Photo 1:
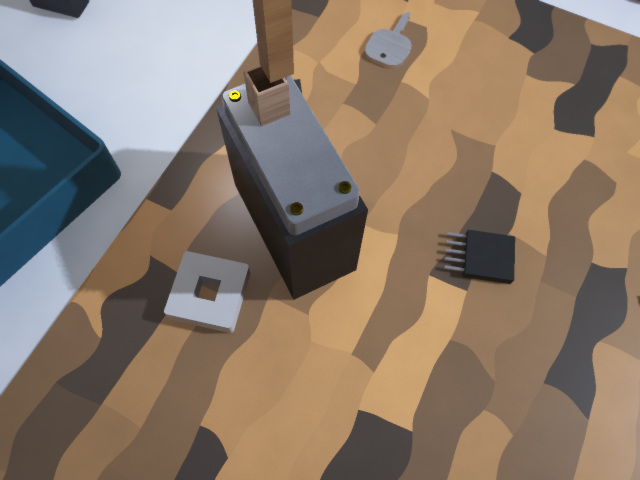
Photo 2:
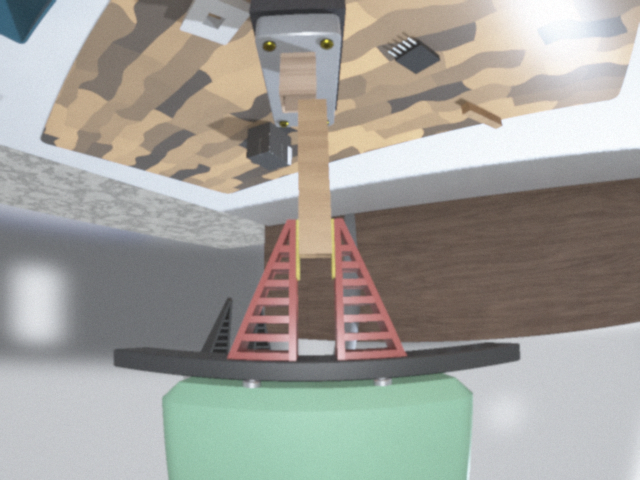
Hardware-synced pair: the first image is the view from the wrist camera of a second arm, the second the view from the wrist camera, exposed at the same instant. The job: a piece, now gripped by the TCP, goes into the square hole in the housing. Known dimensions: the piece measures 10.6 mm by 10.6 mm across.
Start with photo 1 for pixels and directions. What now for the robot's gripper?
Shift the piece 4.9 mm to the left and 2.1 mm nearer to the camera. Then slide it straight in.

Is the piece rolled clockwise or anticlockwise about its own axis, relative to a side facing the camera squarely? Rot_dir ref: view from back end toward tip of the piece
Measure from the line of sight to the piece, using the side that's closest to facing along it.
Anticlockwise

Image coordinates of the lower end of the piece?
(276, 69)

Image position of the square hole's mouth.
(265, 77)

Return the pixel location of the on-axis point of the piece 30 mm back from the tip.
(272, 13)

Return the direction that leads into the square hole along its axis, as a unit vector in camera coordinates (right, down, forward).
[-0.01, 0.41, 0.91]

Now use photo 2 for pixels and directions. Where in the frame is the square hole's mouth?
(298, 103)

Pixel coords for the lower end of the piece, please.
(312, 106)

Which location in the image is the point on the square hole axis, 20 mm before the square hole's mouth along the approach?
(298, 148)

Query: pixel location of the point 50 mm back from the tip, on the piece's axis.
(315, 233)

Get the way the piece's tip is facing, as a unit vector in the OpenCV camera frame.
[-0.02, -0.98, 0.18]

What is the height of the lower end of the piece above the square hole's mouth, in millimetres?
1.9 mm

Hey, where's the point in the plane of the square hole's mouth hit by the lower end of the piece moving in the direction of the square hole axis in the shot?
(312, 102)

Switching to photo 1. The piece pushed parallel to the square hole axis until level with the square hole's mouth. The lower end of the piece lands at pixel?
(277, 72)
